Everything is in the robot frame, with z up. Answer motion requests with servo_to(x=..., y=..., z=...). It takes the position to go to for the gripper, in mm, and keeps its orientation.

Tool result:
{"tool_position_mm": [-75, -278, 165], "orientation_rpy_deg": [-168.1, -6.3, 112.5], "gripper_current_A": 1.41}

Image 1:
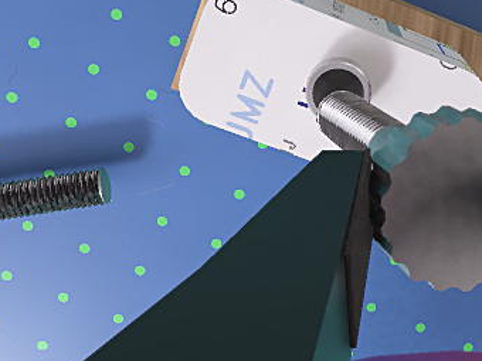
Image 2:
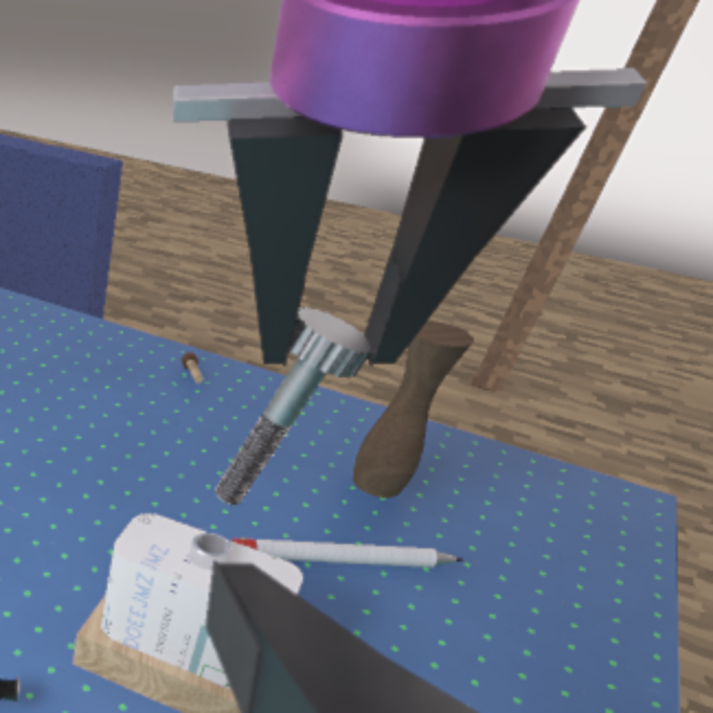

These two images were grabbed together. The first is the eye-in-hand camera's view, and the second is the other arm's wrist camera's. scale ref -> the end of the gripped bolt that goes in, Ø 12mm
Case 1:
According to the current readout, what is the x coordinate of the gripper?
-75
